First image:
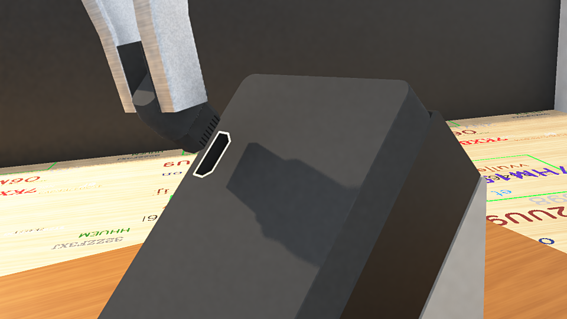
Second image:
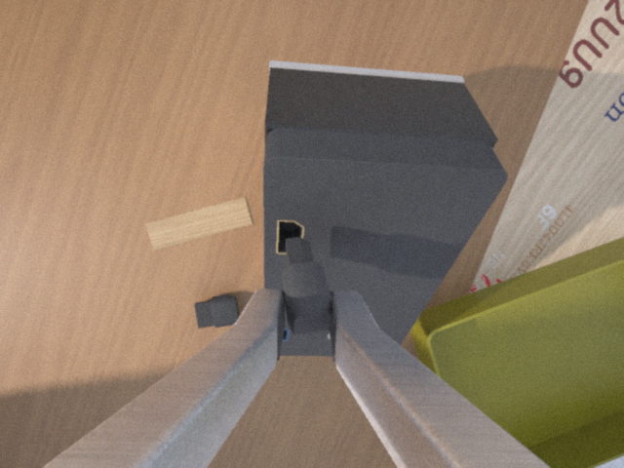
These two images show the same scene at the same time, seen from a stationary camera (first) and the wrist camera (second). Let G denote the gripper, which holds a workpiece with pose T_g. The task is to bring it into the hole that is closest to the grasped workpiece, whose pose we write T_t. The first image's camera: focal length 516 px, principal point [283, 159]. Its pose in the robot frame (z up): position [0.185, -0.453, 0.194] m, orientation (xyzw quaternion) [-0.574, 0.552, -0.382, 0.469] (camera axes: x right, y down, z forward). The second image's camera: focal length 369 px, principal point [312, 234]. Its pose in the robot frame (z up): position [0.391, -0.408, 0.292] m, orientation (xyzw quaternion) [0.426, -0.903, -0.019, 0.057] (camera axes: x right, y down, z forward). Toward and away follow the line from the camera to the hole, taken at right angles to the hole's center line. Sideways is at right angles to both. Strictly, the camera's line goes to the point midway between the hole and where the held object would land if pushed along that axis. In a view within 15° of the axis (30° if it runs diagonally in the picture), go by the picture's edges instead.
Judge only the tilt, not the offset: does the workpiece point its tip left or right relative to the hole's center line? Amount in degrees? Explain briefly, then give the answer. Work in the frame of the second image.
Tip at [297, 253]
30 mm back along its center line: [311, 325]
If it were straight, that would be at [298, 326]
The difference has a component of 13.5 px right
At about 3.08 px/mm, that's 13.5 / 3.08 = 4.4 mm
Its rear end leans asin(4.4 / 30) = 8° that way, so its tip points left
Answer: left, 8 degrees
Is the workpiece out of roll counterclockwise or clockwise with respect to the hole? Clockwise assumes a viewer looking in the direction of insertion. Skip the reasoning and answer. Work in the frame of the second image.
counterclockwise
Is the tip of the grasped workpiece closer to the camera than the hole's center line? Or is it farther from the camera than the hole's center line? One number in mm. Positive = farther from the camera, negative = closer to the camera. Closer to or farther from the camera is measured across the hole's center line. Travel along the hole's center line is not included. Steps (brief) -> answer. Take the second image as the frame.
The second image: tip at [297, 253], hole at [289, 238]
The first image: tip at [204, 132], hole at [213, 154]
Let g be the gap along the axis, d the offset away from the second image's camera, and s the offset to the right in the second image
s ≈ 3.0 mm
In the second image it looks 5.7 mm out along the axis: 0.77 g + 0.64 d - 0.01 s = 5.7
In the first image it looks -4.4 mm across the axis (down is positive): 0.95 d - 0.3 s = -4.4
Solving: g = 10.5 mm, d = -3.7 mm
Answer: -3.7
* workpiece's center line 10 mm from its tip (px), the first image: [189, 117]
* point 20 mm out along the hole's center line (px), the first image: [178, 126]
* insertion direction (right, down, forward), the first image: [0.57, 0.52, 0.63]
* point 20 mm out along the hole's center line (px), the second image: [289, 279]
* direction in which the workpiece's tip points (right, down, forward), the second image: [-0.17, -0.74, 0.65]
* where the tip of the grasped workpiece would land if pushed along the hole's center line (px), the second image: [297, 232]
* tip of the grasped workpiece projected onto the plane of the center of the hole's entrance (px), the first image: [222, 147]
